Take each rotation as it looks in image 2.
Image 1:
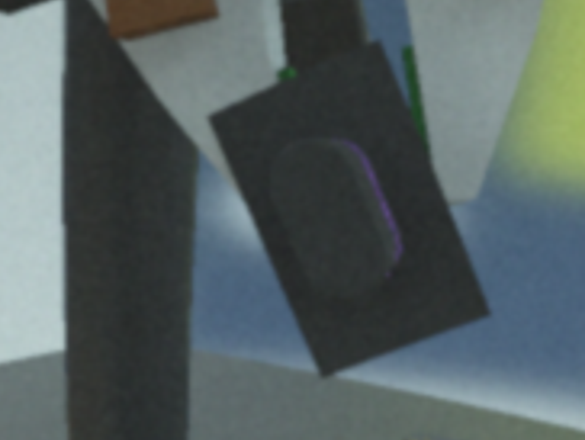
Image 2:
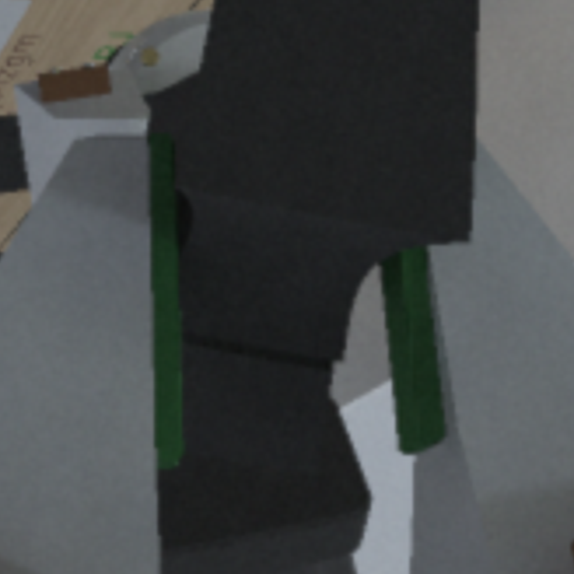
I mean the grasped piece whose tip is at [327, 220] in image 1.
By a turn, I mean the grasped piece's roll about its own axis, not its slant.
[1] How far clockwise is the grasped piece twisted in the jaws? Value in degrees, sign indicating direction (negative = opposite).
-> 13
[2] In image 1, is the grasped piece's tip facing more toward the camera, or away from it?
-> Toward
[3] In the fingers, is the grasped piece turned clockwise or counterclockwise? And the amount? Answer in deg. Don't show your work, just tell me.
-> 13 degrees clockwise
